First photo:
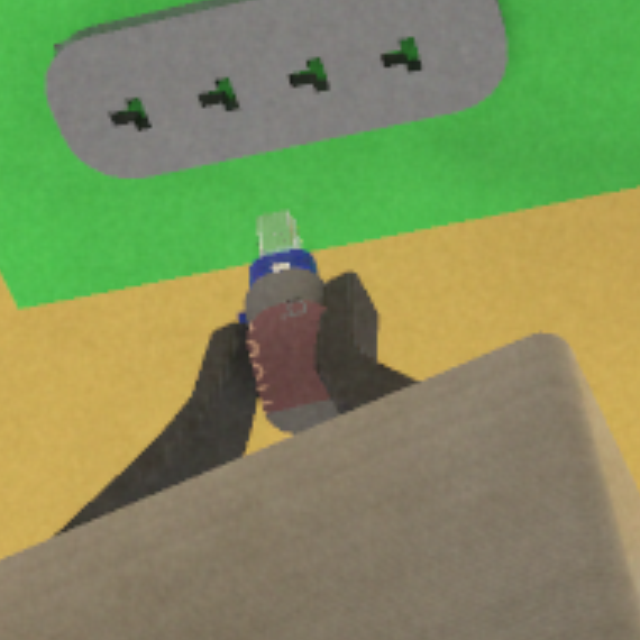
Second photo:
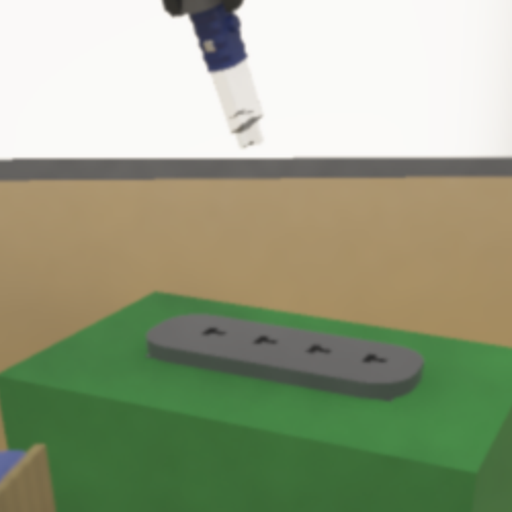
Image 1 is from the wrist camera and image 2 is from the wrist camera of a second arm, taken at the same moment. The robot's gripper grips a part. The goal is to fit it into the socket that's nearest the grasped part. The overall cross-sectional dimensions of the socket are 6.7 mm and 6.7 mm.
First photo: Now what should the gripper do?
Tilt the part's rear end 6° to the left and 17° away from the viewer, pivoting on its tip. Turn it 5° anticlockwise, as seen from its rear end. Shift the part 3.3 mm away from the viewer. Then push it straight in.
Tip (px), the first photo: (279, 240)
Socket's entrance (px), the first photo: (307, 77)
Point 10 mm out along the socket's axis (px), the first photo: (302, 104)
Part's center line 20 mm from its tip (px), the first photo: (287, 289)
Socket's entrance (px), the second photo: (266, 340)
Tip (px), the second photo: (254, 144)
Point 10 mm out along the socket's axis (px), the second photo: (266, 308)
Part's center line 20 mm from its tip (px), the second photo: (228, 66)
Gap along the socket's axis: 55.9 mm
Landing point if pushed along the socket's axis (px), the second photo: (258, 343)
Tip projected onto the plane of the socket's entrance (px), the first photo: (310, 61)
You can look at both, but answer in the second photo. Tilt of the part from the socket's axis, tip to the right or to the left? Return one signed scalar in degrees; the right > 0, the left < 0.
+17
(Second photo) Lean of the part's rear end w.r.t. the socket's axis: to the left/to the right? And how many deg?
Left, 17°
